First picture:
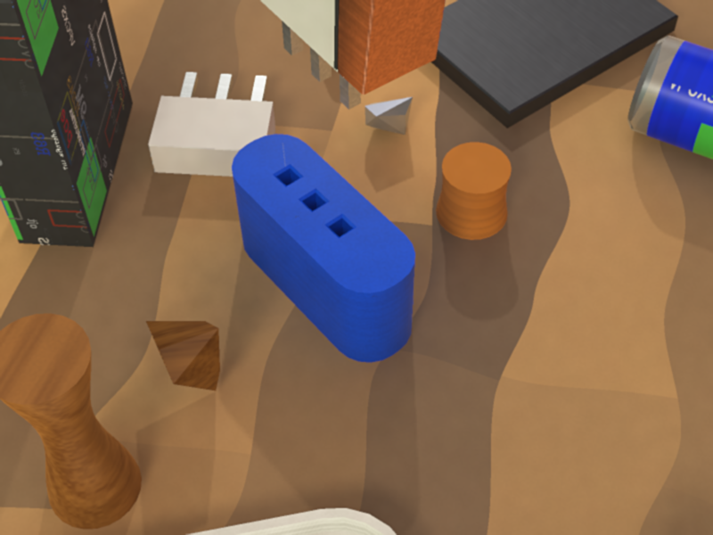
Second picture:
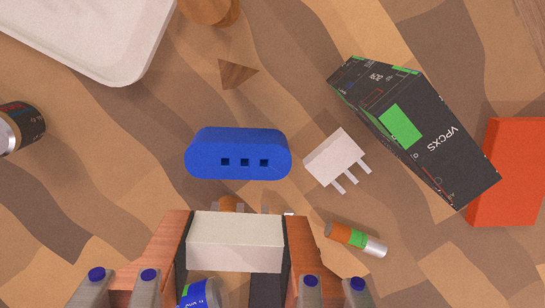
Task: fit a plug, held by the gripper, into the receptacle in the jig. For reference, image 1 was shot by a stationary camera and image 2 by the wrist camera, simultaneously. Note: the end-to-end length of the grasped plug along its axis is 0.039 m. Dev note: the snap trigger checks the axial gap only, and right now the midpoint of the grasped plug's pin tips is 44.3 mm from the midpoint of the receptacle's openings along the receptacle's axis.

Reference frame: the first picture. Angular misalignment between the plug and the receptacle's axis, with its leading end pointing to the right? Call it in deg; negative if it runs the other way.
0
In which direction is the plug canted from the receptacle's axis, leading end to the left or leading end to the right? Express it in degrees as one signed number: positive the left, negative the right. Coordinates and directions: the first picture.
0
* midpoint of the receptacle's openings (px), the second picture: (244, 162)
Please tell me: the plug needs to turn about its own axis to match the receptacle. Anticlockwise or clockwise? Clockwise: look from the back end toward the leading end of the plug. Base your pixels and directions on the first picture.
anticlockwise
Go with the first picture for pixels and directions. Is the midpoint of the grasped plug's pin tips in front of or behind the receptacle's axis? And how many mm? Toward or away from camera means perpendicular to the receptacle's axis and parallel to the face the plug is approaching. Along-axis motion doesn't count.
behind, 3 mm
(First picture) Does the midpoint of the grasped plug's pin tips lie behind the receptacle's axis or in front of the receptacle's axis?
behind
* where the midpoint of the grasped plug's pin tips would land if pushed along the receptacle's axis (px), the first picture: (327, 191)
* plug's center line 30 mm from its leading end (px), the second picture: (236, 243)
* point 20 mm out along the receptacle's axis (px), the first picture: (310, 151)
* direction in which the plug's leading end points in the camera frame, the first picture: [0.00, 0.59, 0.80]
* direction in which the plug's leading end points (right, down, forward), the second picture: [-0.04, -0.36, 0.93]
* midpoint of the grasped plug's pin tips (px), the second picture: (240, 206)
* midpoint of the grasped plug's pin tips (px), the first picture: (321, 75)
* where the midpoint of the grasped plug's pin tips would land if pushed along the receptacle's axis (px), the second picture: (244, 170)
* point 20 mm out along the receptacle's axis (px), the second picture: (242, 176)
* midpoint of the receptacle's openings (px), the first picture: (313, 200)
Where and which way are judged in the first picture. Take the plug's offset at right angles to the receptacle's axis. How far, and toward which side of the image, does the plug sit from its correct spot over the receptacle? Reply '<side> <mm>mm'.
right 4mm
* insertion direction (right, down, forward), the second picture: [-0.04, -0.36, 0.93]
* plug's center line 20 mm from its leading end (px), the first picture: (318, 12)
